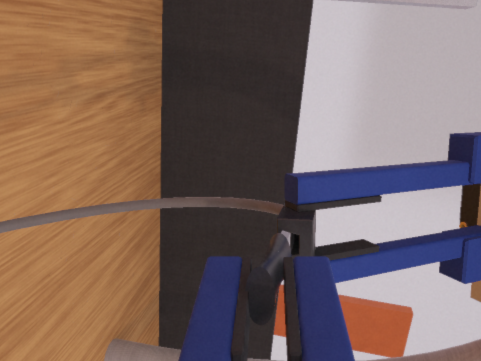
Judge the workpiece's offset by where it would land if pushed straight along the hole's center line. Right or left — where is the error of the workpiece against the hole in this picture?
Left
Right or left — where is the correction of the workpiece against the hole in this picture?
Right
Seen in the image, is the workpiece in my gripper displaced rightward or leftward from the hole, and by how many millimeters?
Leftward, 2.8 mm
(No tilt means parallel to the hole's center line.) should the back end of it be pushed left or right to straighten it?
right
